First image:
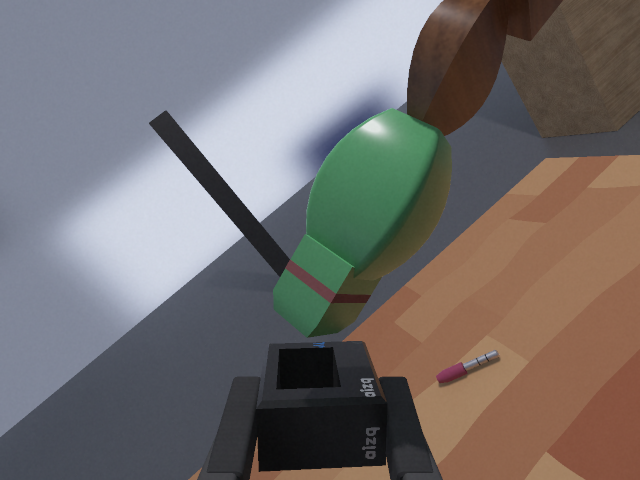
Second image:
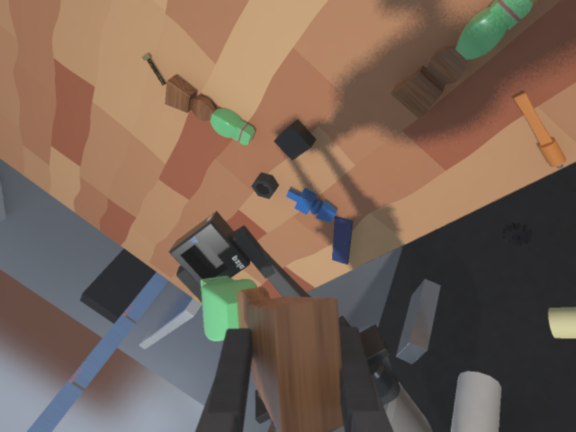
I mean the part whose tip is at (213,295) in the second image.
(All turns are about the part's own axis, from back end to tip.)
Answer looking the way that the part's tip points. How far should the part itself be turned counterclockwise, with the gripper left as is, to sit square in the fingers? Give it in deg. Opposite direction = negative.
-3

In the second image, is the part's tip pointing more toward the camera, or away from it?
away

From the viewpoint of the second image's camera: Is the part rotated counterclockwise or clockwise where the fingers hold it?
counterclockwise
